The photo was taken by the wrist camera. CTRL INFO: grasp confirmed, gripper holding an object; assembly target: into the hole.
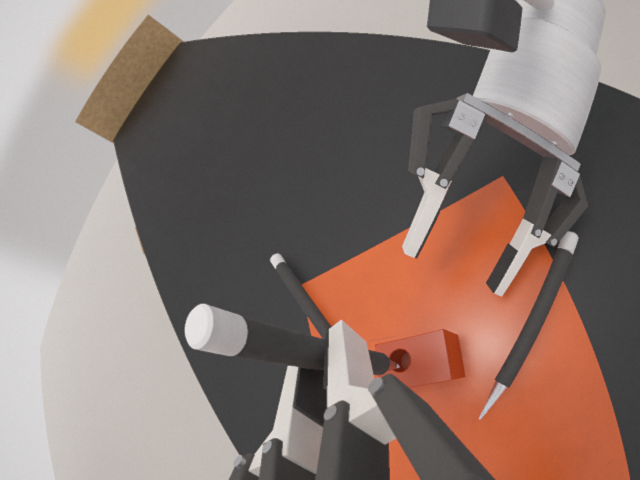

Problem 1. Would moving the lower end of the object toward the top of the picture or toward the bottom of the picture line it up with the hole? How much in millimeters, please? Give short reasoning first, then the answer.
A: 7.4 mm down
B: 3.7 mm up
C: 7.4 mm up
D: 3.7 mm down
Leading end at (398, 366), hole at (399, 360)
Gap along the axis ≈ 5.3 mm
Pushed straight in, it lands at (401, 366)
Its miss has a component of 5.9 px toward the bottom of the picture
Scale that way ≈ 1.58 px/mm
Offset = 5.9 / 1.58 = 3.7 mm
Answer: B
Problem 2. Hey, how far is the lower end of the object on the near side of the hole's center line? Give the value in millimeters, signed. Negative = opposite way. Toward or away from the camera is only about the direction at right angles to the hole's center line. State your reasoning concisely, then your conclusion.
Leading end at (398, 366), hole at (399, 360)
Gap along the axis ≈ 5.3 mm
Pushed straight in, it lands at (401, 366)
Its miss has a component of 2.8 px to the near side
Scale that way ≈ 1.5 px/mm
Offset = 2.8 / 1.5 = 1.9 mm
Answer: +1.9
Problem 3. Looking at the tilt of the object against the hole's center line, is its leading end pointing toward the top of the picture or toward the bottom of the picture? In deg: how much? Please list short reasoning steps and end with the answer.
Leading end at (398, 366)
50 mm back along its center line: (360, 361)
If it were straight, that would be at (360, 365)
The difference has a component of 4.7 px toward the top of the picture
At about 2.07 px/mm, that's 4.7 / 2.07 = 2.3 mm
Its tail end leans asin(2.3 / 50) = 3° that way, so its leading end points toward the bottom of the picture
Answer: down, 3 degrees
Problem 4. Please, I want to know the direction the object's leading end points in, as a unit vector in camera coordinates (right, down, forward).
[0.56, 0.38, 0.74]
